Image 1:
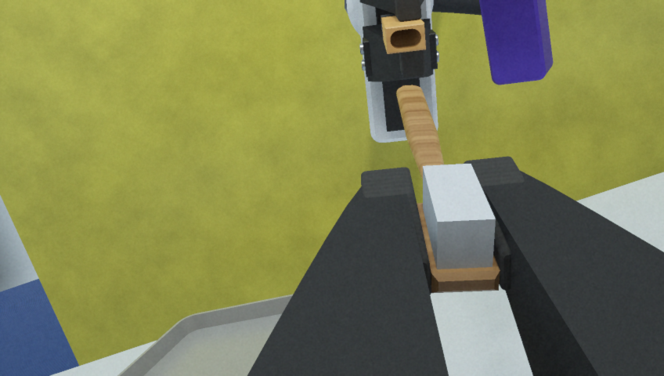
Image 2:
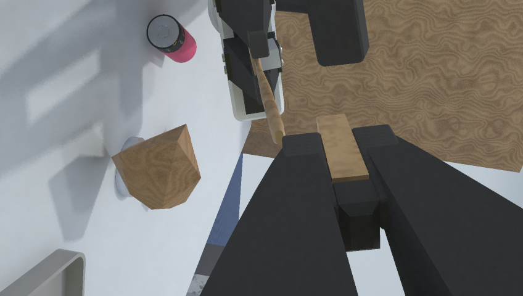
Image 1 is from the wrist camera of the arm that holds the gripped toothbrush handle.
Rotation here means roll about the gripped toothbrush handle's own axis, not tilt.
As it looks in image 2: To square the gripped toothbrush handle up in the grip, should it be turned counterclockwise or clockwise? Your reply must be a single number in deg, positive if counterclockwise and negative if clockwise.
-3

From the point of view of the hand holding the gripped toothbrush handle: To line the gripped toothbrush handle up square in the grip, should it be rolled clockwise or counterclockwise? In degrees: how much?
Counterclockwise, 3 degrees
